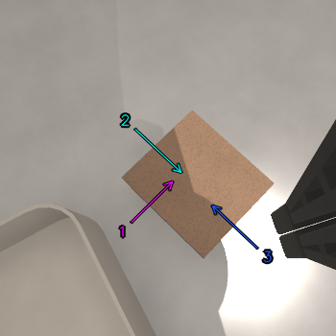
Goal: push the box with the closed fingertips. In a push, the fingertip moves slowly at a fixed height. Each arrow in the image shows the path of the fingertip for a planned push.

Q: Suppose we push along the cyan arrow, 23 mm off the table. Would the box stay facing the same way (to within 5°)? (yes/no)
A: yes
